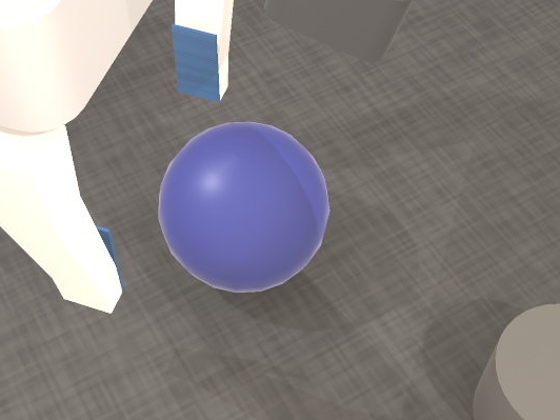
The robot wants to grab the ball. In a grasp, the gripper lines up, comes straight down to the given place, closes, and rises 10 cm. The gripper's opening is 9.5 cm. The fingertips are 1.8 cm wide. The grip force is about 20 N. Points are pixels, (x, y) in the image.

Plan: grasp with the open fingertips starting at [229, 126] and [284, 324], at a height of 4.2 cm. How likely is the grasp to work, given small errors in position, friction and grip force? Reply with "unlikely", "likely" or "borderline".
likely
